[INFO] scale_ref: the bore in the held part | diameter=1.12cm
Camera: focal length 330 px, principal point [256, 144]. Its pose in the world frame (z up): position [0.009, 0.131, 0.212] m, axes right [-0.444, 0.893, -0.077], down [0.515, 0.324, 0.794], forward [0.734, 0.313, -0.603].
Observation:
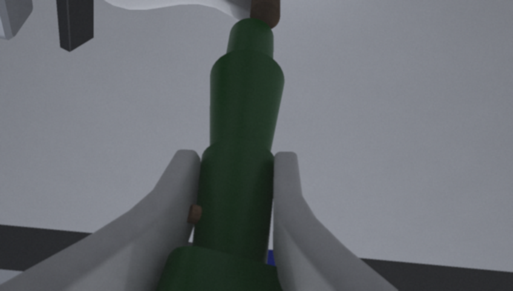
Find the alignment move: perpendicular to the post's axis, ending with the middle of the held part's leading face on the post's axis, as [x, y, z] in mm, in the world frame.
[-8.2, 1.0, -0.5]
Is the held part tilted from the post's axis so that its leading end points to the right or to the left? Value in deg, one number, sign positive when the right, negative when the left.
0
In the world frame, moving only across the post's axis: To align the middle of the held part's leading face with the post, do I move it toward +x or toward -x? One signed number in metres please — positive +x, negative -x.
-0.008
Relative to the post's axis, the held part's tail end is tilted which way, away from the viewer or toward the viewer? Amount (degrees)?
0°
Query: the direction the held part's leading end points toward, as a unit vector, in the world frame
[0.06, 0.00, -1.00]
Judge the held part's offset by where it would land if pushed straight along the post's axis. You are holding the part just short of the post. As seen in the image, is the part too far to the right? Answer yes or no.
No
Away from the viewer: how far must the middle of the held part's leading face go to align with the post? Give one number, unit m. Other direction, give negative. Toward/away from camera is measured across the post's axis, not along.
-0.007
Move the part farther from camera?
No
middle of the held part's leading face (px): [251, 38]
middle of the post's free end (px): [265, 16]
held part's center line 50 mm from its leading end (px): [240, 146]
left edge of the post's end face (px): [249, 15]
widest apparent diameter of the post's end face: 30 px
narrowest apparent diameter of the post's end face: 28 px
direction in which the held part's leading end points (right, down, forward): [0.05, -0.76, 0.65]
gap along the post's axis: 0.003 m
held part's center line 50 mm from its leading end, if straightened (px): [240, 146]
